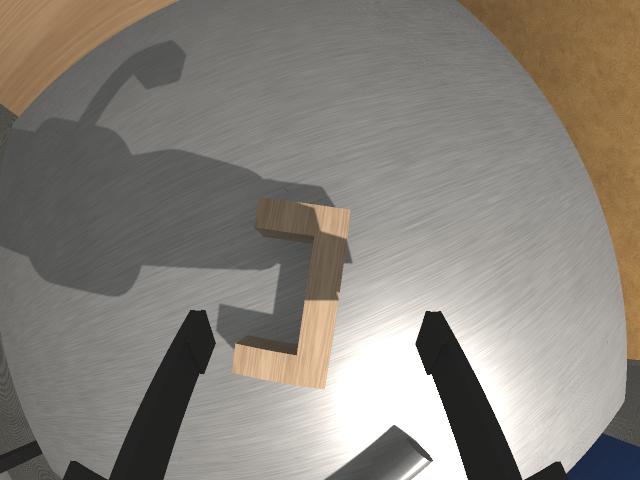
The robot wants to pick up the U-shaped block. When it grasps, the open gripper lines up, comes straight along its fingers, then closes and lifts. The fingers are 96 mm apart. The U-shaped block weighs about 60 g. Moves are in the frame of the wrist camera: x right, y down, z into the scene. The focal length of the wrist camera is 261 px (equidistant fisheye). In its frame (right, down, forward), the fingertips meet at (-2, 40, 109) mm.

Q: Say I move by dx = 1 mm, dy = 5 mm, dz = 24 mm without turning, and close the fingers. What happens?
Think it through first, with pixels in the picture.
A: Open fingertips: (229, 323) and (404, 323)
Their height above the table: 38 mm
Way in: clear.
Between the pads: nothing. They close 4 mm short of it.
Answer: The fingers miss it, and close on air.

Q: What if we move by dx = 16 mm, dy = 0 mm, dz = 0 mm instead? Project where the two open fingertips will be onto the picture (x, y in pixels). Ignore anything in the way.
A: (244, 329) and (450, 324)

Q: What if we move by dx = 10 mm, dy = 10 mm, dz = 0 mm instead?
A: (232, 348) and (436, 344)

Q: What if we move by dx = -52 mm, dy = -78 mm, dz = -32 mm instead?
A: (86, 151) and (301, 122)

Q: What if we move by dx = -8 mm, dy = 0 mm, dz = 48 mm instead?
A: (229, 302) and (380, 304)
